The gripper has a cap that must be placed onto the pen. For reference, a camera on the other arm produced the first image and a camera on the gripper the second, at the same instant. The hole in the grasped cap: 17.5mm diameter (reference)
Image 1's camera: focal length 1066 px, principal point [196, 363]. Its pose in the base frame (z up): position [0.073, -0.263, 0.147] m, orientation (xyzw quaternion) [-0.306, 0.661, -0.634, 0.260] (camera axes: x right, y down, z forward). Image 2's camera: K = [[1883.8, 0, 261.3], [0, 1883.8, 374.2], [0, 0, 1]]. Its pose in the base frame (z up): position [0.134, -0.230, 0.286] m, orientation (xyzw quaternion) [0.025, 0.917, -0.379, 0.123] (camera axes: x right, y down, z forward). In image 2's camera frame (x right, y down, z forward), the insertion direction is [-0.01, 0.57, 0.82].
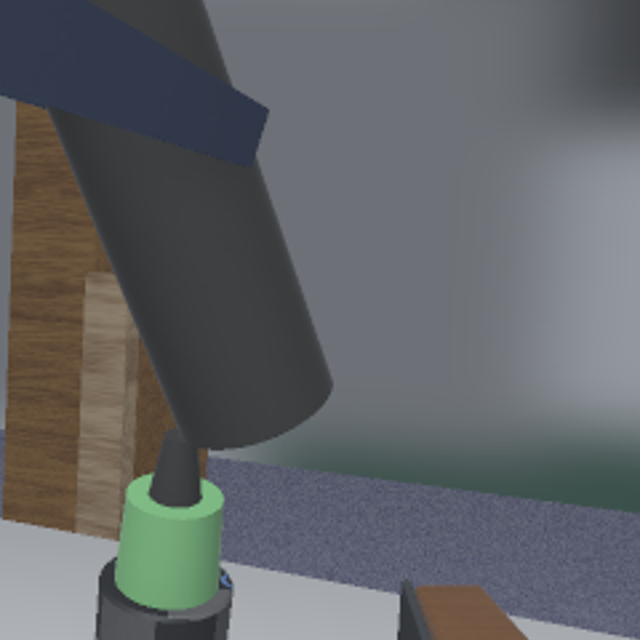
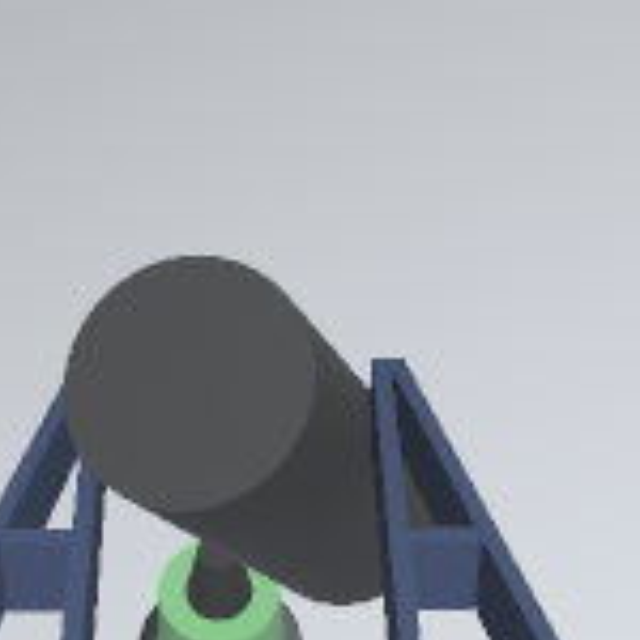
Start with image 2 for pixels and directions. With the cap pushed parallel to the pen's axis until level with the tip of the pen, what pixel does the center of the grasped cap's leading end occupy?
[340, 553]

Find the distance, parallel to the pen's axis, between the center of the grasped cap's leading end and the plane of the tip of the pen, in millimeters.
9.9 mm

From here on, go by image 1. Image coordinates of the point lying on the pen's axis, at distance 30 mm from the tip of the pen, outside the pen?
[201, 233]

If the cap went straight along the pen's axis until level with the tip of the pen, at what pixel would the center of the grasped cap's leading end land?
[247, 473]

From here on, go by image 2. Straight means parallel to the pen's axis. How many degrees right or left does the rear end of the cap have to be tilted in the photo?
15° right.

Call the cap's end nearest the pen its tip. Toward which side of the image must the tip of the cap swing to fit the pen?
Left

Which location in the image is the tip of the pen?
[218, 550]

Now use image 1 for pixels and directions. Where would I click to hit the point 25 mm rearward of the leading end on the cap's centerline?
[191, 234]

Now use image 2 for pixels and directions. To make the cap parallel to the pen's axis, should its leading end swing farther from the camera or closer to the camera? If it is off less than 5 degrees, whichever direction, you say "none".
Closer

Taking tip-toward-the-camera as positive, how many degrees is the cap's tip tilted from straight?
-21 degrees

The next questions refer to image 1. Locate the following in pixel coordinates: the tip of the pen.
[181, 435]

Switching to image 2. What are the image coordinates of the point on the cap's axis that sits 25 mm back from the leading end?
[287, 462]

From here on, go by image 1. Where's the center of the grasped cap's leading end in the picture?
[256, 406]

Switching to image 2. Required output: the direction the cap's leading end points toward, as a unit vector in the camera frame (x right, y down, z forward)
[0.26, 0.24, 0.93]

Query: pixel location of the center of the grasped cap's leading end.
[344, 508]
